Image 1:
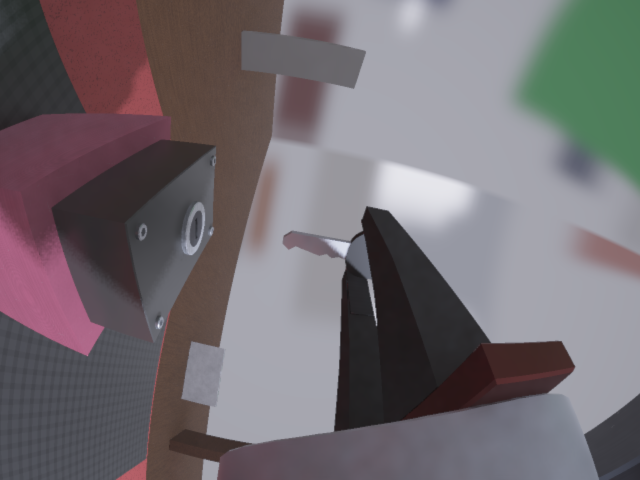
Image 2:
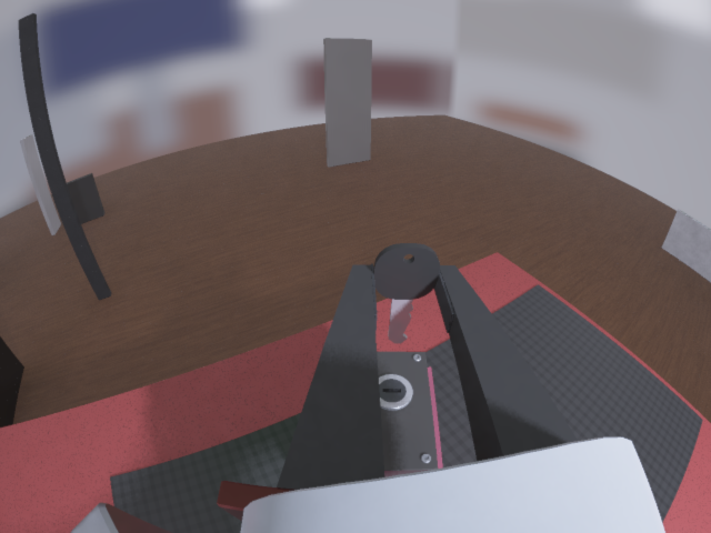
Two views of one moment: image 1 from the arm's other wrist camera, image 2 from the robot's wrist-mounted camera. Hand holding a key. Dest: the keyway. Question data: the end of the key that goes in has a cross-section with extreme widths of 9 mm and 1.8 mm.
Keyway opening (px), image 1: (196, 228)
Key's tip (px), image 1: (282, 239)
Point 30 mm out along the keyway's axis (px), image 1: (268, 241)
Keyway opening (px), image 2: (392, 390)
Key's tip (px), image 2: (397, 341)
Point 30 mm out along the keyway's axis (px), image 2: (397, 355)
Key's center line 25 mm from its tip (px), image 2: (403, 300)
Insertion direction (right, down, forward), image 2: [0.00, 0.81, 0.59]
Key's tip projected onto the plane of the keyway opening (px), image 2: (391, 385)
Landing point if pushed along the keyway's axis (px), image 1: (198, 224)

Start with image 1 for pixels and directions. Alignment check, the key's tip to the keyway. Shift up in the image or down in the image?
Down

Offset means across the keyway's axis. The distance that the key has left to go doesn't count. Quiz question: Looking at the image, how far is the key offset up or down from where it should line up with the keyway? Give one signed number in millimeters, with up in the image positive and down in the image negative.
+2 mm

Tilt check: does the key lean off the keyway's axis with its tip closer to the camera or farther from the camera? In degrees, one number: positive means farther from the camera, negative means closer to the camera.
0

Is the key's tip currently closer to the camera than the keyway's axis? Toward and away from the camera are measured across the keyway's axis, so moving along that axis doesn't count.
No

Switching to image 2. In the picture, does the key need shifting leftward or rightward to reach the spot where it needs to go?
It needs shifting rightward.
